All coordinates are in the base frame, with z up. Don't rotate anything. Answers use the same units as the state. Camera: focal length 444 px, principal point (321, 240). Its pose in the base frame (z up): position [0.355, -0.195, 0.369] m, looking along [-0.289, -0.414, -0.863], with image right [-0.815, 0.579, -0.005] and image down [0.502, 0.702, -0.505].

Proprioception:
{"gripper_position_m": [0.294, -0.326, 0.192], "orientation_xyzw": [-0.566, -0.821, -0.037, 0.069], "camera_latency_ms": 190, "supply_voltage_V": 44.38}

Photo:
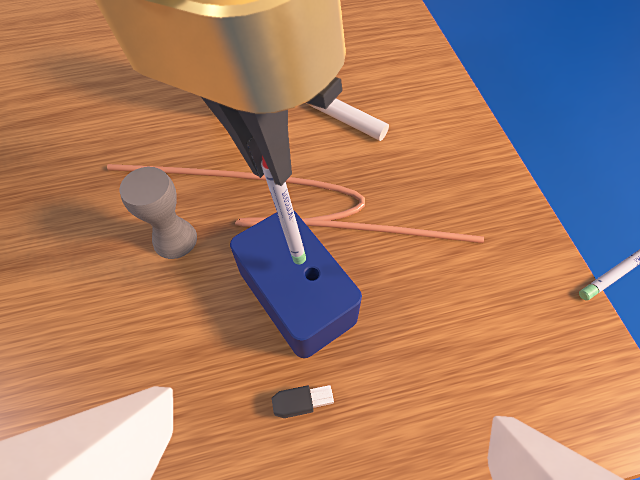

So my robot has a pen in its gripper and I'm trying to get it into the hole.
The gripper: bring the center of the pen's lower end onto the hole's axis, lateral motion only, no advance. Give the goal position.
[0.289, -0.320, 0.192]
